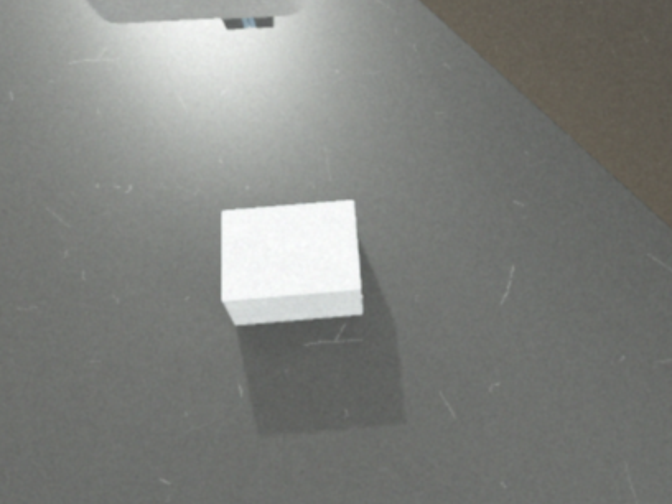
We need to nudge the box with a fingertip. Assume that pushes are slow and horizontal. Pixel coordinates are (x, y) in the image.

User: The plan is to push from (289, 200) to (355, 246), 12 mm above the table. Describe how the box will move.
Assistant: It slides, and turns clockwise by about 15° (seen from above).
